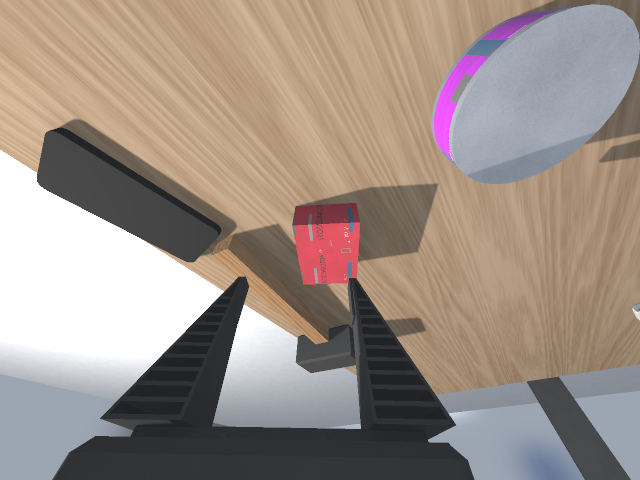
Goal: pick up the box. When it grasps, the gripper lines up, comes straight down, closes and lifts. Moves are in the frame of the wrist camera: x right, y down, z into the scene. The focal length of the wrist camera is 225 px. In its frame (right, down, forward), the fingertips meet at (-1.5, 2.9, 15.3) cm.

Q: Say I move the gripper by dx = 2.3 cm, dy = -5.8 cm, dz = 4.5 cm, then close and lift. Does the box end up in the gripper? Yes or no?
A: Yes

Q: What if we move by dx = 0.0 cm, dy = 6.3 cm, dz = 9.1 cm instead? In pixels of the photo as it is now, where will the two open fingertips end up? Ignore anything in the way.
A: (274, 324) and (337, 325)

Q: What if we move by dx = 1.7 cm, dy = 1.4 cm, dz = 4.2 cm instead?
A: (282, 288) and (361, 289)

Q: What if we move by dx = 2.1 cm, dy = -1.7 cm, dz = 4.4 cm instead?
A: (287, 252) and (365, 253)

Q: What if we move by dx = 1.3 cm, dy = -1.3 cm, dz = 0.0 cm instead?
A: (267, 262) and (367, 263)
